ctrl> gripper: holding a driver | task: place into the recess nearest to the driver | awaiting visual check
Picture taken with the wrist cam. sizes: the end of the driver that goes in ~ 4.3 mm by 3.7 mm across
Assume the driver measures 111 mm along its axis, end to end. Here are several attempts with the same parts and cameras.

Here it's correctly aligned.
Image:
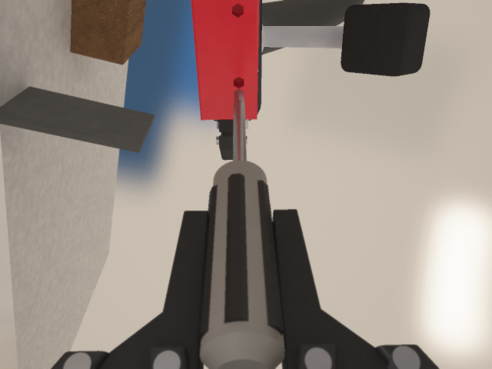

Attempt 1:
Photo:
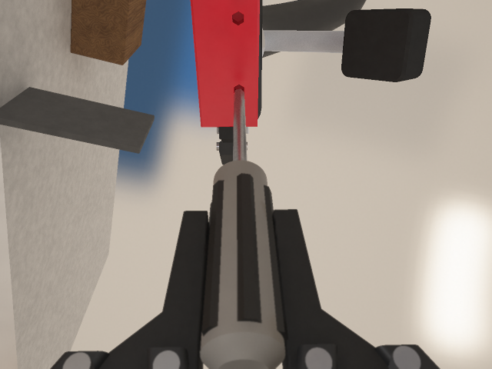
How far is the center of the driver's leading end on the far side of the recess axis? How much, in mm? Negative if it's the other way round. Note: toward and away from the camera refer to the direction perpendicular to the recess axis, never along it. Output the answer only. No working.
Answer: -2

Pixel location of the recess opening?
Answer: (239, 90)

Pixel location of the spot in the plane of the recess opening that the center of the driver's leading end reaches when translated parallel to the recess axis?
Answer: (238, 85)

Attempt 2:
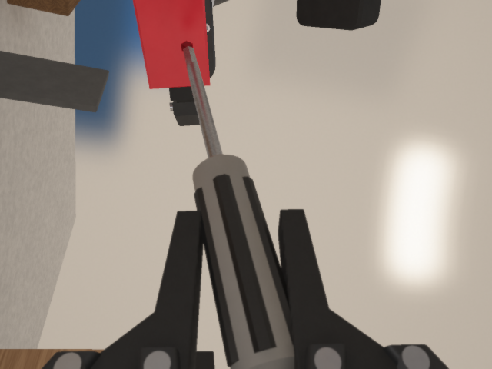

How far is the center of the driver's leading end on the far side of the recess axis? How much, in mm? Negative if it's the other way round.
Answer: -4

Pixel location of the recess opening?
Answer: (187, 47)

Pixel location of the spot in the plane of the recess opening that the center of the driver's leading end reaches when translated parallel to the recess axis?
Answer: (187, 36)

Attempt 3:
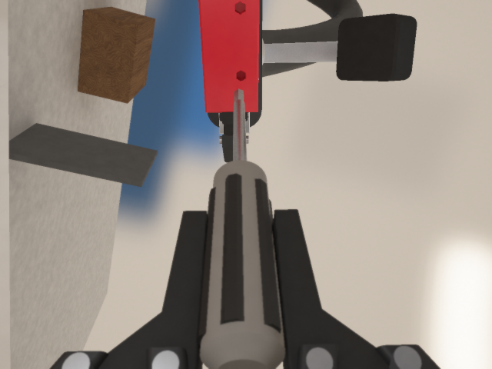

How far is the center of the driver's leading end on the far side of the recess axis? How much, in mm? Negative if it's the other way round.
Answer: -1

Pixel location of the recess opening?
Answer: (241, 76)

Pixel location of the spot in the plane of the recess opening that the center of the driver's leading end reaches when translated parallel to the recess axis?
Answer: (238, 74)

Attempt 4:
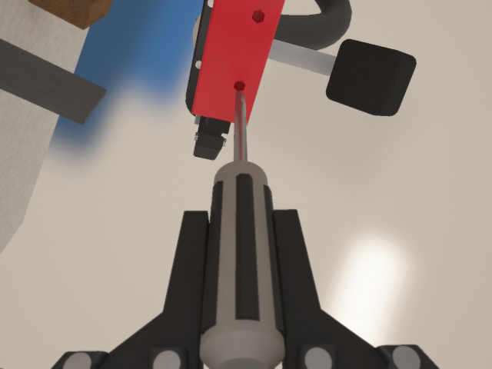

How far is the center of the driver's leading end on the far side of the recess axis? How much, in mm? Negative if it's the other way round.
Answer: 0

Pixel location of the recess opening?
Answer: (239, 86)

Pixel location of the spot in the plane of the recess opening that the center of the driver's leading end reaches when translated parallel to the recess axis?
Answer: (239, 86)

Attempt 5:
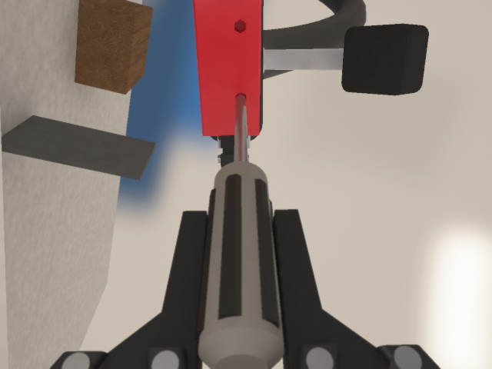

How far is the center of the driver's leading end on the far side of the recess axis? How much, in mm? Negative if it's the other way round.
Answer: -2

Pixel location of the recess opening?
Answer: (240, 98)

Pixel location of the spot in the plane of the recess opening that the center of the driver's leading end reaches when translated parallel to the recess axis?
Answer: (240, 93)

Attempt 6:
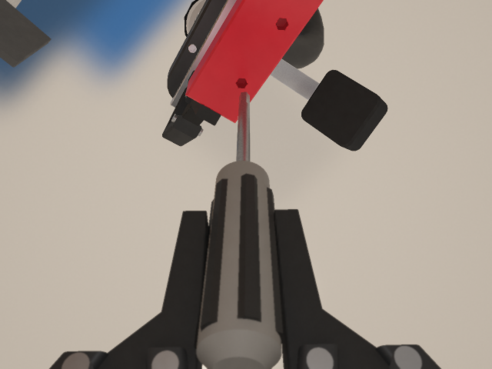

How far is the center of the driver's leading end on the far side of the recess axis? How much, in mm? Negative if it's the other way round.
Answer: 1

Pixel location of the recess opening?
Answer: (241, 83)

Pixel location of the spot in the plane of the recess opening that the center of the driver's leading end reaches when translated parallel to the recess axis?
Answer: (244, 85)

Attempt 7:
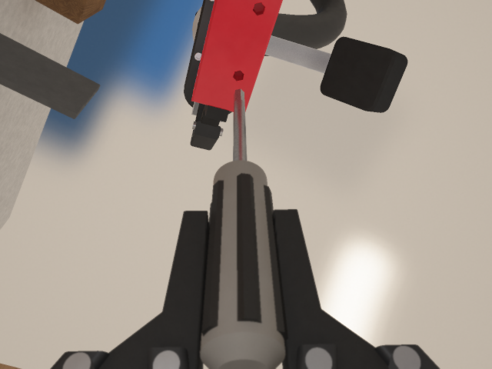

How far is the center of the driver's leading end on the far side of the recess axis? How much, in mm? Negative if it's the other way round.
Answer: 0

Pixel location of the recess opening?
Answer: (238, 75)

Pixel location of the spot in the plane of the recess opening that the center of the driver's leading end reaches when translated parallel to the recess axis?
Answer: (238, 76)
